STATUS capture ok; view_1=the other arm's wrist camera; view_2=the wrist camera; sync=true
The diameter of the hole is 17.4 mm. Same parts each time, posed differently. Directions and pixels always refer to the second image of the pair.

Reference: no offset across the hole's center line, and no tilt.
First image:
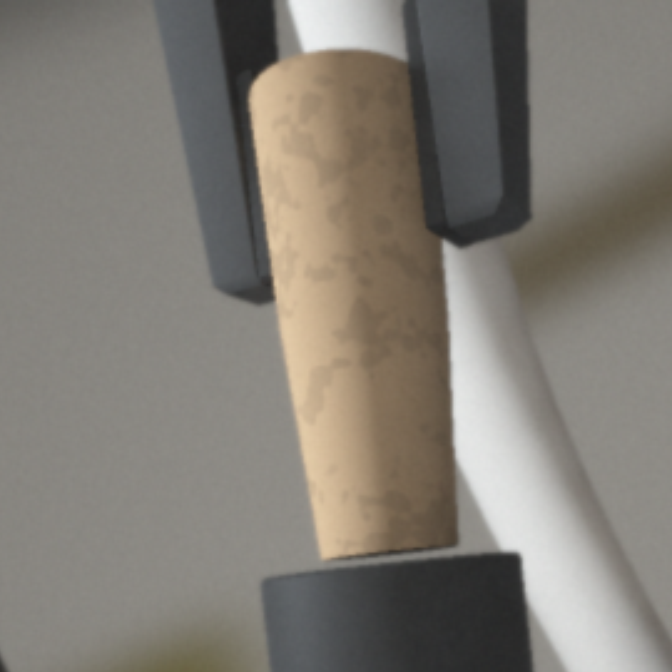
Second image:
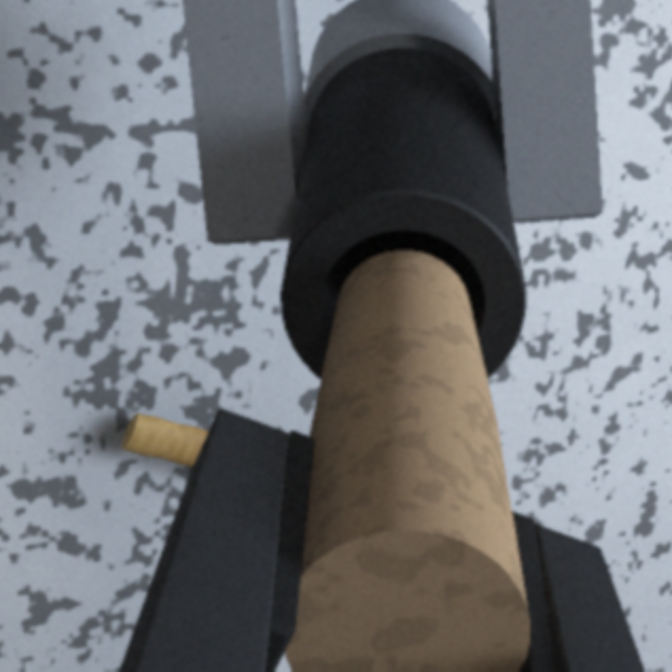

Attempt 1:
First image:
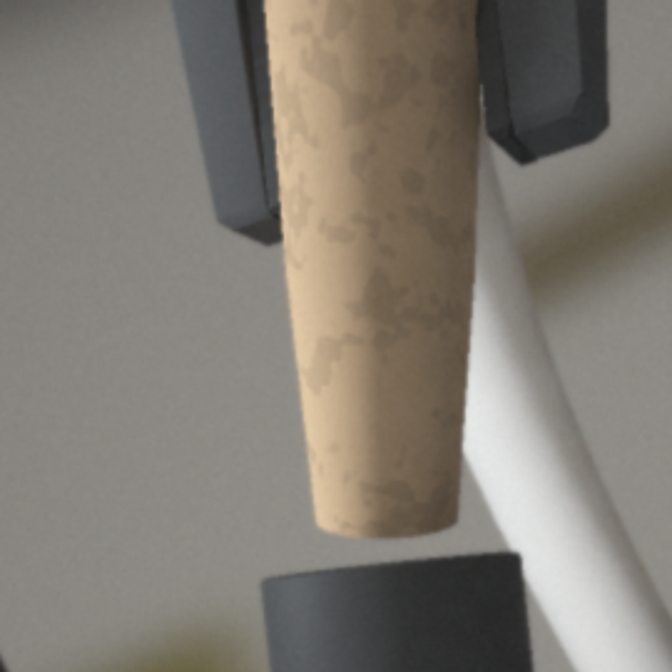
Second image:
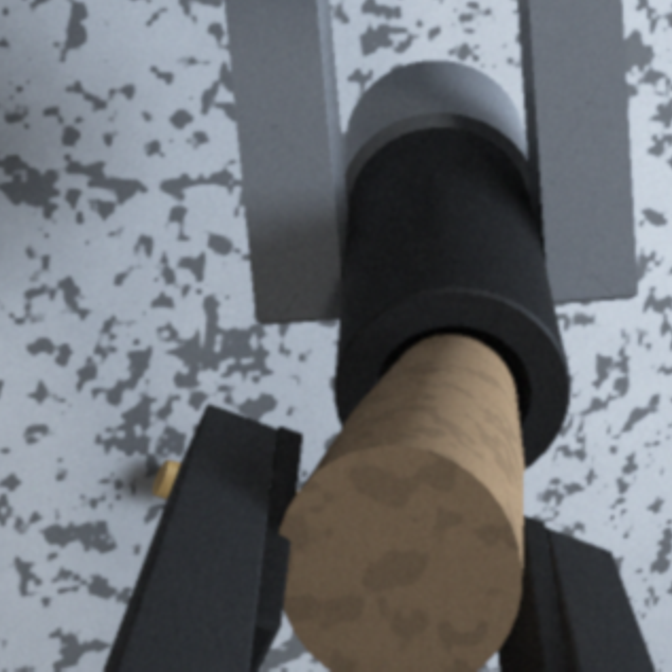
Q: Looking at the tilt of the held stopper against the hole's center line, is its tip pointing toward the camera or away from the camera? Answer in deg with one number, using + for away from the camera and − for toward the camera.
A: 19

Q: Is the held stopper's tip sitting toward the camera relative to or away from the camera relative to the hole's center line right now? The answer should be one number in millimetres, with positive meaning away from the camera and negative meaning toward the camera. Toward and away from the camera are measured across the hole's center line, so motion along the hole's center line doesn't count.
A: -2

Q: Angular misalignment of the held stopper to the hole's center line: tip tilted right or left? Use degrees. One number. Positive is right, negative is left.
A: 6
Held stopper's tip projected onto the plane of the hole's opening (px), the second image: [449, 376]

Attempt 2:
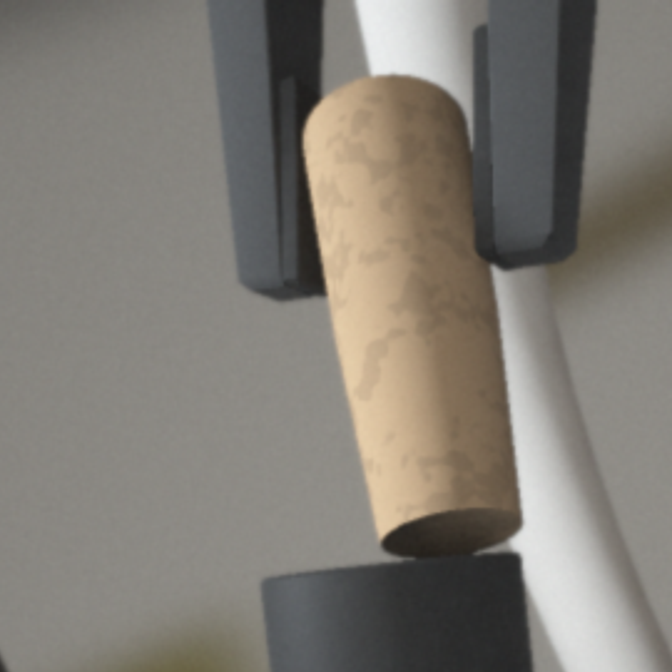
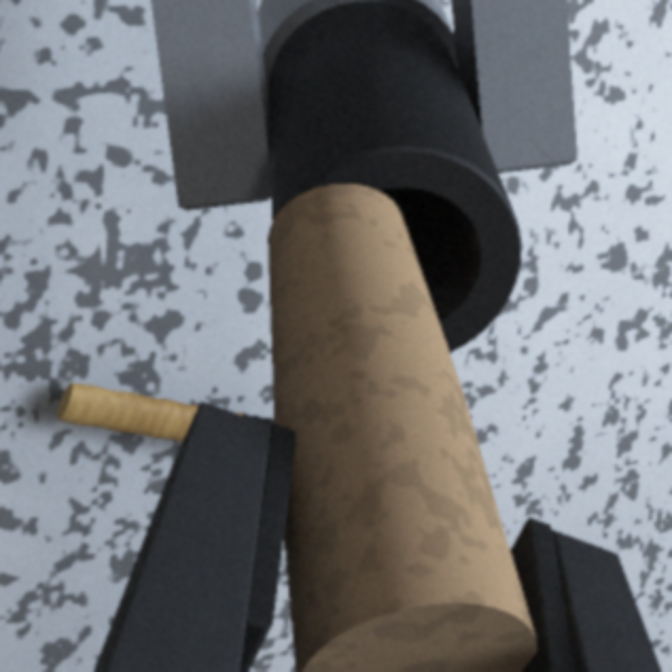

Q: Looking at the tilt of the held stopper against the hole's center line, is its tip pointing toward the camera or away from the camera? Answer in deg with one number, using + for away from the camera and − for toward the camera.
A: -16

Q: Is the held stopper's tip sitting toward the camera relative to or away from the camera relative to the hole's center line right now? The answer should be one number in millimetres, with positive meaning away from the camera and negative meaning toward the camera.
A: -6

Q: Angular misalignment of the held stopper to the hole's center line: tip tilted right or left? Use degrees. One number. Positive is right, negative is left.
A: -2
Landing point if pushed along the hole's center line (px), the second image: [334, 225]

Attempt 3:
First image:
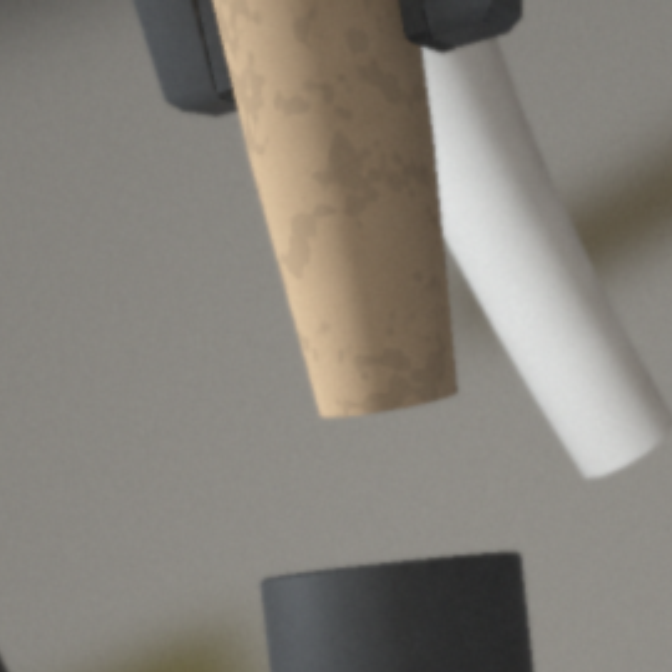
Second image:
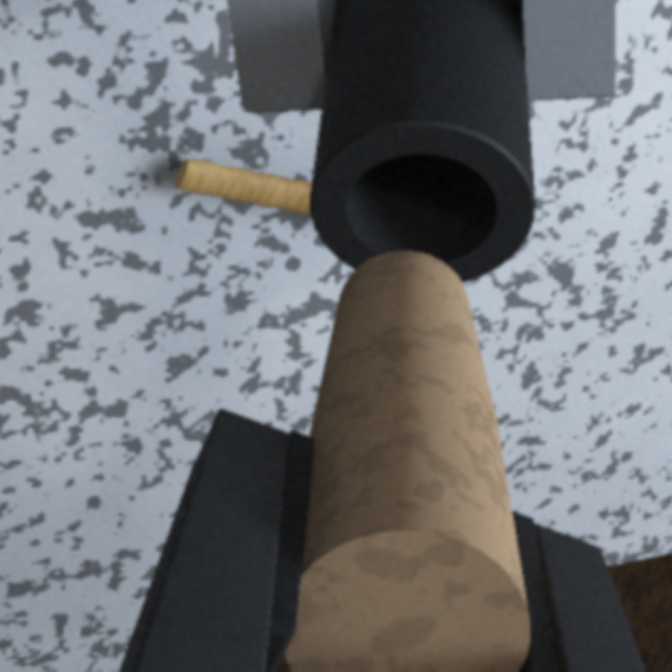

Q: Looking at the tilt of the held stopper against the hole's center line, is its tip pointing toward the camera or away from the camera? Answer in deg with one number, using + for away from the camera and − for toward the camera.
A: 17

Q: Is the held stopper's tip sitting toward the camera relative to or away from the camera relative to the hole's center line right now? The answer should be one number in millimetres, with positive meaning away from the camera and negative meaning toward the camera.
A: -1

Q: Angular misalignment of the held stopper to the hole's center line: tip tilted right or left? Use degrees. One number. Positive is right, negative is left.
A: -2
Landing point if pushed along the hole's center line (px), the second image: [408, 205]

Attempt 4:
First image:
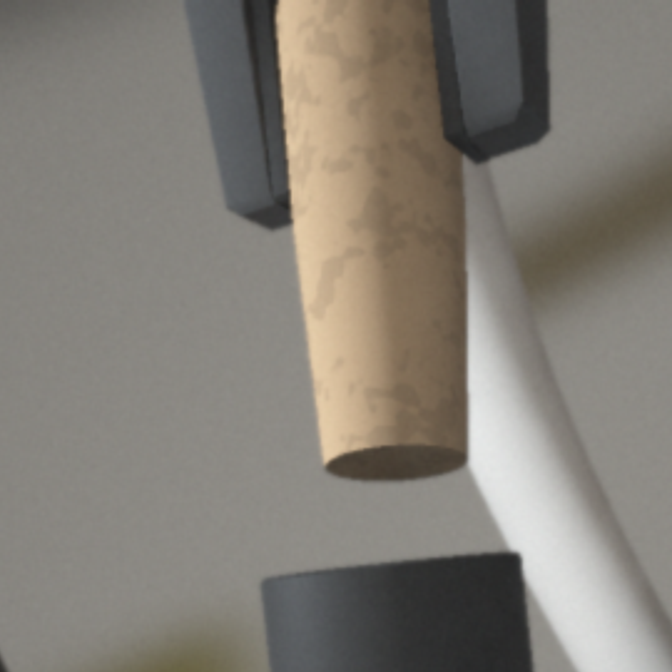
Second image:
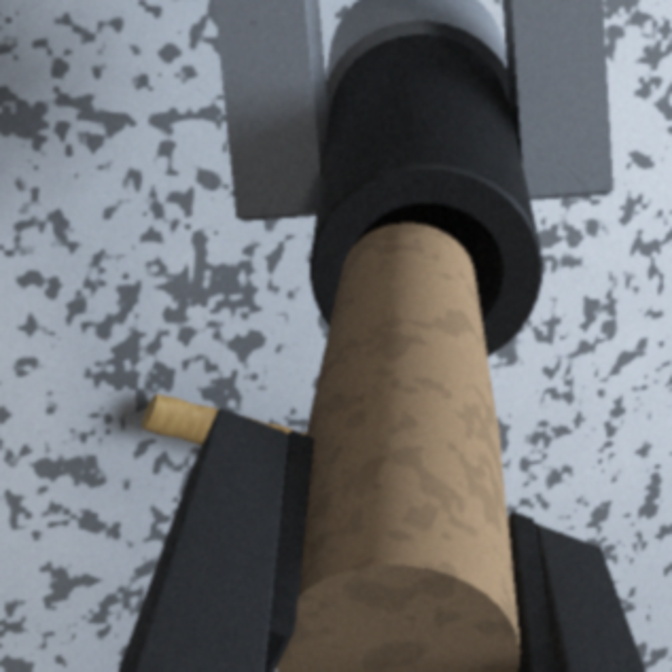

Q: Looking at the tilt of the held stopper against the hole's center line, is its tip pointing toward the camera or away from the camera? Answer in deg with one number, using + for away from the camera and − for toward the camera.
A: -7

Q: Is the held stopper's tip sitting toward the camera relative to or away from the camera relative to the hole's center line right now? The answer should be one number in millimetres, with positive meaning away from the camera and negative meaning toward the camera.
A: -4

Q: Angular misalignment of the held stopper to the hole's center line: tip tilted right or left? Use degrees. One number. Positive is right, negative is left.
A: 2
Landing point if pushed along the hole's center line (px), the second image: [407, 238]
